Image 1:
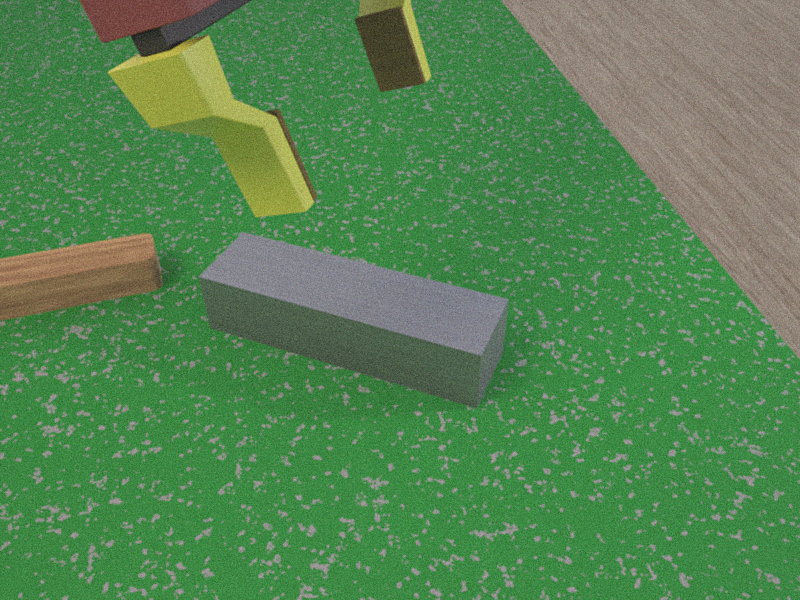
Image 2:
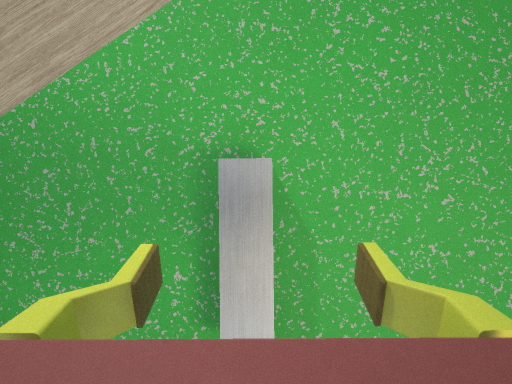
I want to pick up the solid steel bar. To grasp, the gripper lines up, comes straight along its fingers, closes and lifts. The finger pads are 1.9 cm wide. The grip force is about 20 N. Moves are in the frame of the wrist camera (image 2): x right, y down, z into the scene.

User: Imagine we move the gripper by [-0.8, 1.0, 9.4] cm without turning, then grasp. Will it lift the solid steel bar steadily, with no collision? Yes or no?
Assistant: Yes

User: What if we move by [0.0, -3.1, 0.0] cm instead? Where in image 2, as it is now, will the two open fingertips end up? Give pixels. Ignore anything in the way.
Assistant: [161, 191] and [355, 190]

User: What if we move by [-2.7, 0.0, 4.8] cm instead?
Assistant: [136, 245] and [283, 244]
